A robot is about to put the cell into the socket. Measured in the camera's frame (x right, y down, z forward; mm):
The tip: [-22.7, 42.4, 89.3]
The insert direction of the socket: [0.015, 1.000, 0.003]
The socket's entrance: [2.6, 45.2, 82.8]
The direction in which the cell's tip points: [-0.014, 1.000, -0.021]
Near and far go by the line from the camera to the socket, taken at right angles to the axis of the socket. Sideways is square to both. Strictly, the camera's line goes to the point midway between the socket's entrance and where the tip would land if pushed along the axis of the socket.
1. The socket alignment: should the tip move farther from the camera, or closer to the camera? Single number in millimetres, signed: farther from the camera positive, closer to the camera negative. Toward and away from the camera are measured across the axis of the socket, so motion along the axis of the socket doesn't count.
-9.6
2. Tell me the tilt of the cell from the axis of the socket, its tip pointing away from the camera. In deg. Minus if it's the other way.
-1.2
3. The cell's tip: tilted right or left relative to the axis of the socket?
left
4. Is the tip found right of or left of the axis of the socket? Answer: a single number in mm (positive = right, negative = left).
-24.2
